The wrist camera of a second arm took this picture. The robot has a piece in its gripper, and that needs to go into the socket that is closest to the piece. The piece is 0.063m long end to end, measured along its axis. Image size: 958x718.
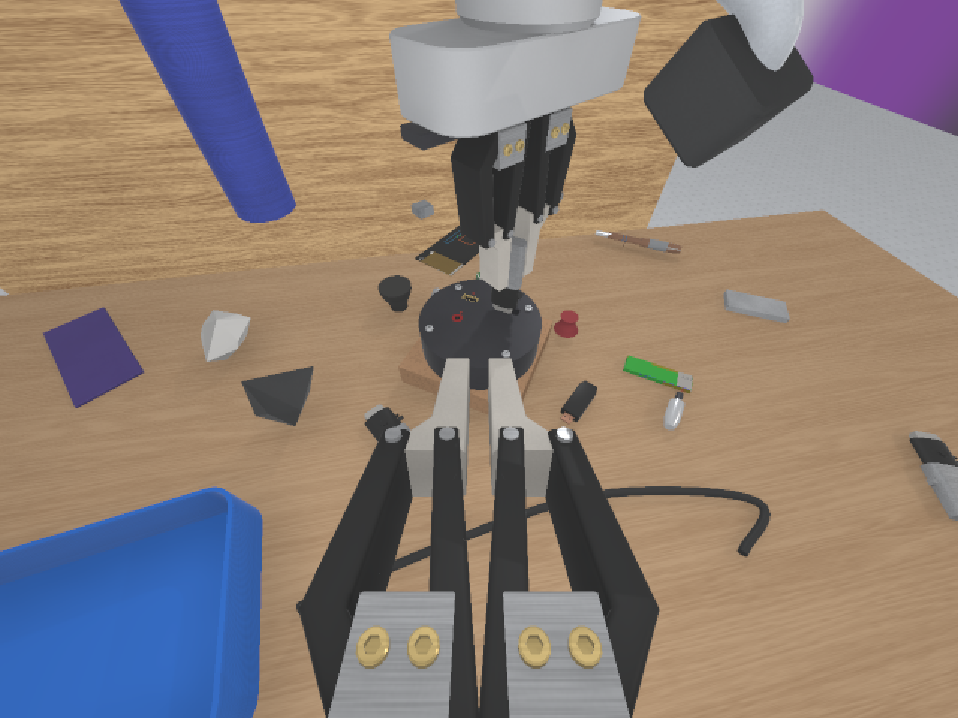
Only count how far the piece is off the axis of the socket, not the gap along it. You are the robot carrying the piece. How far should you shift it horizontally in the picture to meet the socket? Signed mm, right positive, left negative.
+4.7 mm
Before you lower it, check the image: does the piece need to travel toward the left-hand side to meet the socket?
No
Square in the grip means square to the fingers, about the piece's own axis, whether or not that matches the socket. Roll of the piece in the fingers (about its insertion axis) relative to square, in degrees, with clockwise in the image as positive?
-24°
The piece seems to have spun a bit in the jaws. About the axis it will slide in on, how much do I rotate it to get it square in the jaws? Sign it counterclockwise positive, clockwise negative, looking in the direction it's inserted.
-24°
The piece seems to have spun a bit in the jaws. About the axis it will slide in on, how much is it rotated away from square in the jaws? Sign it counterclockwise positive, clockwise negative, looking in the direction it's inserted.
24°
